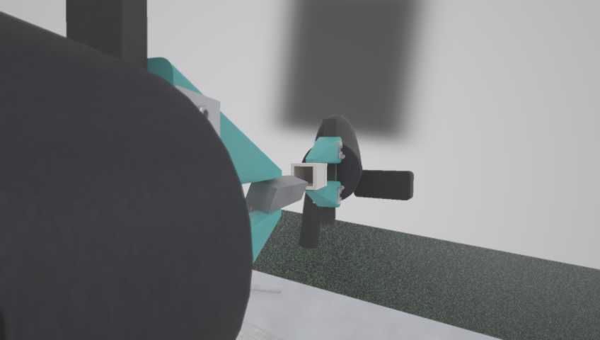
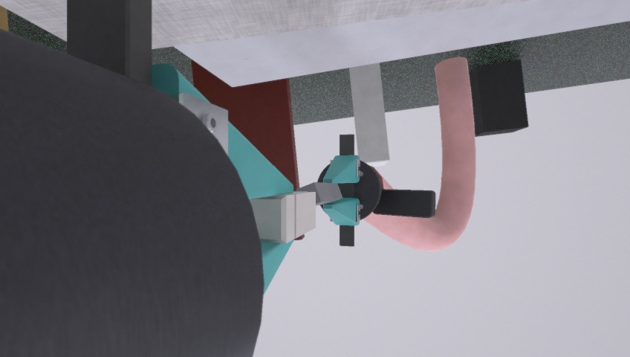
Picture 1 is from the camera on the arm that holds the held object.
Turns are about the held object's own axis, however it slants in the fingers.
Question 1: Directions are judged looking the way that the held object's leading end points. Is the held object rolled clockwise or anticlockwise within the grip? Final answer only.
Clockwise
